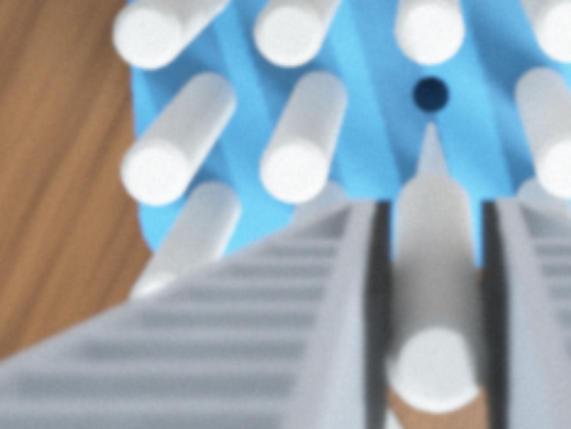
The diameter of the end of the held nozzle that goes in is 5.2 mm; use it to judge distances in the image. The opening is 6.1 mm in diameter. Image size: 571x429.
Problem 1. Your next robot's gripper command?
It's lined up and straight, so guide it straight in.
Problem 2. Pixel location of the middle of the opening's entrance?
(431, 94)
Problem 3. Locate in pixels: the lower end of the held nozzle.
(431, 126)
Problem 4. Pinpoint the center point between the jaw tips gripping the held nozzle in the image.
(436, 268)
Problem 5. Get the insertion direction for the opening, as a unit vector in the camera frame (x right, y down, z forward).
[-0.01, -0.23, 0.97]
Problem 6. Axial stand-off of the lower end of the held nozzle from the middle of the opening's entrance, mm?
Hard to tell when looking along the axis: roughly 18 to 46 mm. A look from the side would settle it.
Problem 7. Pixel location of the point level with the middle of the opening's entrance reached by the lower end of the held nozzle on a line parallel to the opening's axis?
(431, 93)
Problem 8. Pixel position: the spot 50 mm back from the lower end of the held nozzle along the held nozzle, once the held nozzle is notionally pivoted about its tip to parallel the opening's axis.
(431, 207)
